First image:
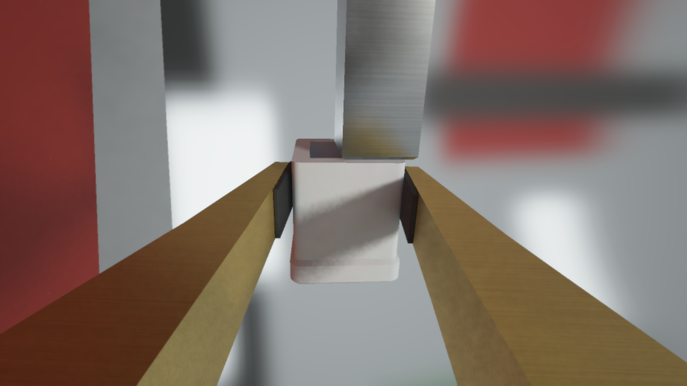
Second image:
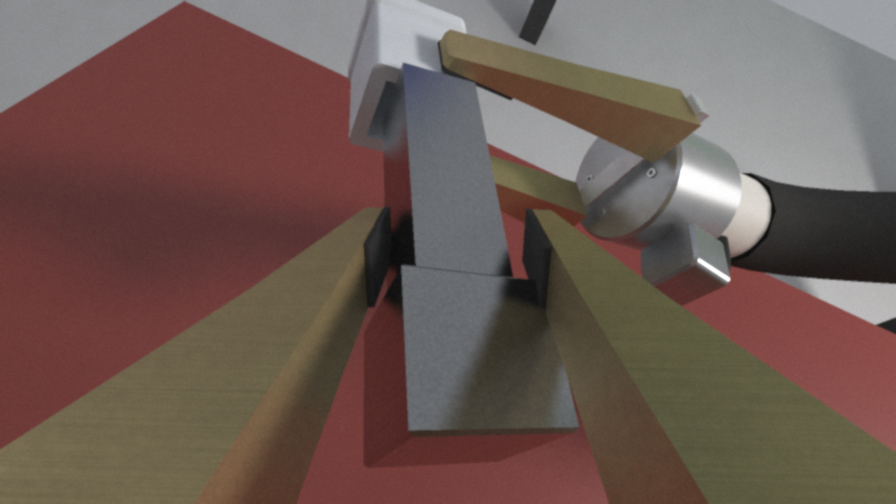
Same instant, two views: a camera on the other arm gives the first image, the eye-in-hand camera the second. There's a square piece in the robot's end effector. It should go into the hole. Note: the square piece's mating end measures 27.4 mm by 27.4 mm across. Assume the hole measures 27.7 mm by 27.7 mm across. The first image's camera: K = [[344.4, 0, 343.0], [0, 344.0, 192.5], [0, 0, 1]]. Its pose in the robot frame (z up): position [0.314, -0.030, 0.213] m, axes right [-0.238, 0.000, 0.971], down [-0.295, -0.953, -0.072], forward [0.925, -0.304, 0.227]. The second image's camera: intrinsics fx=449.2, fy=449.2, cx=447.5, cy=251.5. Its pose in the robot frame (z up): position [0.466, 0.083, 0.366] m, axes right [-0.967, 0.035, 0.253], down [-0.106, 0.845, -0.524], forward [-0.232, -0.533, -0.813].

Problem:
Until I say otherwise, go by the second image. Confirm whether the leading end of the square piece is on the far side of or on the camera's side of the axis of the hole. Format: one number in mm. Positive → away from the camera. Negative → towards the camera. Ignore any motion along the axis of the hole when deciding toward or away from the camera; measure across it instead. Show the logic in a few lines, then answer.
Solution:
The second image: leading end at (427, 101), hole at (409, 119)
The first image: leading end at (372, 151), hole at (345, 149)
Let g be the gap along the axis, d the offset away from the second image's camera, and s the offset to the right in the second image
s ≈ 7.3 mm
In the second image it looks -6.3 mm out along the axis: 0.66 g + 0.75 d - 0.02 s = -6.3
In the first image it looks -0.4 mm out along the axis: 0.97 g - 0.11 d - 0.2 s = -0.4
Solving: g = 0.1 mm, d = -8.3 mm
Answer: -8.3
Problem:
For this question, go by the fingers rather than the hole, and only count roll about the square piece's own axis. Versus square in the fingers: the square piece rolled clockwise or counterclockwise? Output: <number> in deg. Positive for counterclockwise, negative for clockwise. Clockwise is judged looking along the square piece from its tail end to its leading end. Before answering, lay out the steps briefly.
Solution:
Across its leading end, its midline runs from (395, 92) to (457, 108)
Square in the fingers, that would run from (394, 103) to (460, 98)
So it's rolled about 22° clockwise
Answer: -22
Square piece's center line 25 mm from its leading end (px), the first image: (376, 84)
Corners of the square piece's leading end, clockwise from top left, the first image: (337, 144), (395, 144), (413, 159), (344, 159)
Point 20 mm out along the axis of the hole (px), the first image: (346, 97)
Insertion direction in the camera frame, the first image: [-0.03, 0.94, 0.35]
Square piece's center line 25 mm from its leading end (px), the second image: (432, 148)
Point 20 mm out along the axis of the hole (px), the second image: (412, 156)
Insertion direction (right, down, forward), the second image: [-0.09, -0.84, 0.53]
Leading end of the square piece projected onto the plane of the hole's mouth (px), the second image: (427, 100)
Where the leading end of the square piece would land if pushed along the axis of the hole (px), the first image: (372, 151)
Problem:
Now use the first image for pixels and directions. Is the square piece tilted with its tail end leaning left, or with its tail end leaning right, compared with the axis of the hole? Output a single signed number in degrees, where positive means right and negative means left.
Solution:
0
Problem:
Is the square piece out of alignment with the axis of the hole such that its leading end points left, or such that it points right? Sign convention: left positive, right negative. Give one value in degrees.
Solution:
0
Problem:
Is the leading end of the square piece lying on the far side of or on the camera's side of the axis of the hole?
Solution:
Camera's side
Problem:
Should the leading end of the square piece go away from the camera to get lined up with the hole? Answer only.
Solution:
Yes
